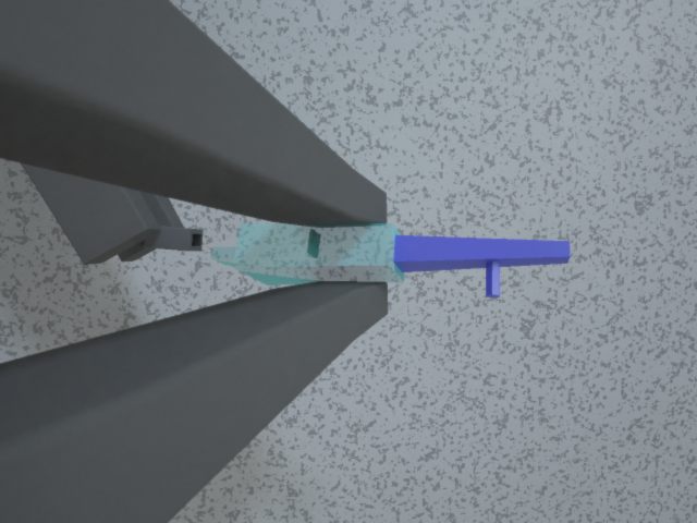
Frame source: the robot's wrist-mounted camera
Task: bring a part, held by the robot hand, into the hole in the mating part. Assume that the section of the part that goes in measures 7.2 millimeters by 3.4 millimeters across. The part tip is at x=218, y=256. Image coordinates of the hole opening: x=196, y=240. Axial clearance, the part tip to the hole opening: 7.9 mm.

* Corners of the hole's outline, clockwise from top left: x=192, y=233, x=201, y=234, x=200, y=246, x=191, y=246
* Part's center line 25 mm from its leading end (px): x=292, y=255
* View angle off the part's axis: 53 degrees
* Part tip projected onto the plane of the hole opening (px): x=192, y=254
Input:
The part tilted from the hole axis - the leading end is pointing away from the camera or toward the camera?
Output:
Away
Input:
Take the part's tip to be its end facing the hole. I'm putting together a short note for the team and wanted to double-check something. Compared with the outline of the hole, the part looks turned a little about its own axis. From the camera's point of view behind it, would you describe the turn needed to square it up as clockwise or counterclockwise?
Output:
Counterclockwise
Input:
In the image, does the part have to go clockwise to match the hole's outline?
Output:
No.
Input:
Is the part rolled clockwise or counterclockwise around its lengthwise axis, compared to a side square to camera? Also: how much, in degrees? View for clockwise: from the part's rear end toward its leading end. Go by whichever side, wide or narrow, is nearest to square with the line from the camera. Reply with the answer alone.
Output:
19 degrees clockwise
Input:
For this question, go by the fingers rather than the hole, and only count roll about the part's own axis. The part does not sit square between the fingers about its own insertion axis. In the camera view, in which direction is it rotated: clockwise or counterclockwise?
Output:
Clockwise
